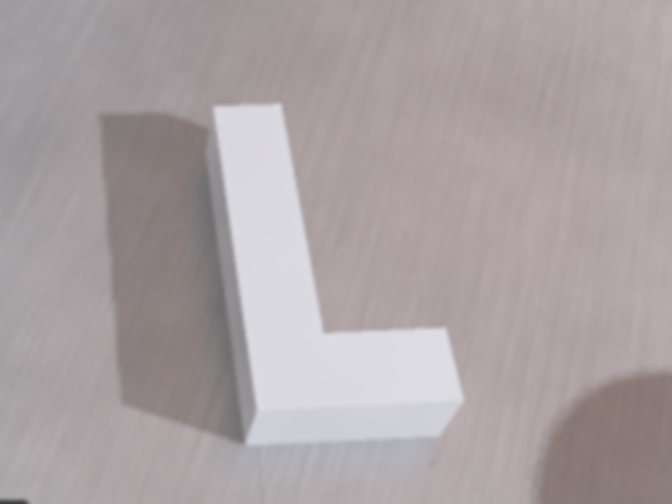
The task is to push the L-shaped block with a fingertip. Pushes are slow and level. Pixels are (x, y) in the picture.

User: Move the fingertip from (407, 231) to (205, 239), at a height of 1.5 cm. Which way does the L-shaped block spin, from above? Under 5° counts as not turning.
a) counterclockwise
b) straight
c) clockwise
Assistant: a
